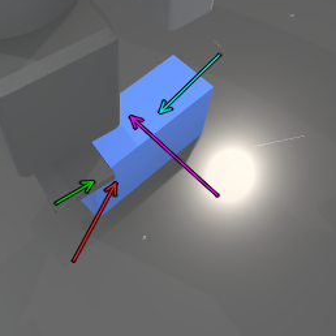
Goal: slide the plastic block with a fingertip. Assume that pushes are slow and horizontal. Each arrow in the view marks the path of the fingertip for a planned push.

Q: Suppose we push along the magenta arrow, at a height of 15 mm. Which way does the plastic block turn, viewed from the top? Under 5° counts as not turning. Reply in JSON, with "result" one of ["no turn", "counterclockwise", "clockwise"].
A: {"result": "counterclockwise"}
